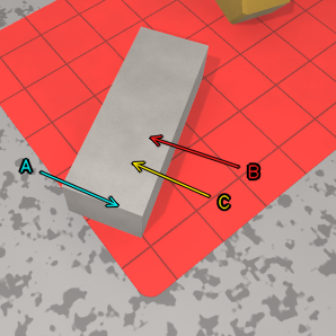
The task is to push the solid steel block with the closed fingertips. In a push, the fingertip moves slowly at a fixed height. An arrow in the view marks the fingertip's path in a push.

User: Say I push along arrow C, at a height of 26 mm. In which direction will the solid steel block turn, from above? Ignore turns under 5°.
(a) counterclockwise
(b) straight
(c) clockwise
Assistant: c
